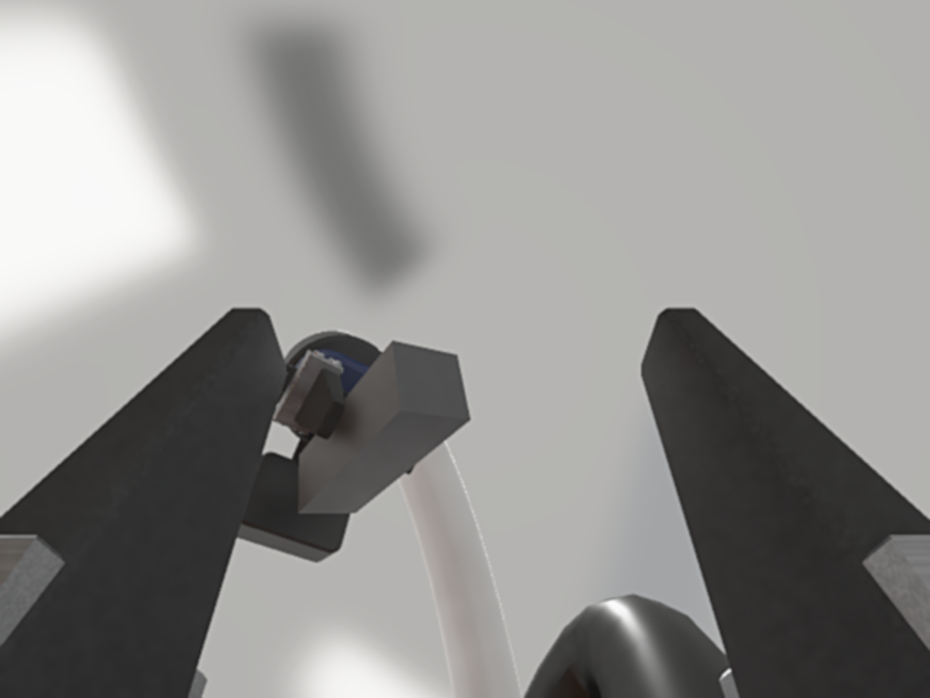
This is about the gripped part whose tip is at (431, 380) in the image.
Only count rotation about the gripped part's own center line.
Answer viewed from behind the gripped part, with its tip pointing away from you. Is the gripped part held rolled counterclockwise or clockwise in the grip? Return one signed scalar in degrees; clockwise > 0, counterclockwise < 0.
18
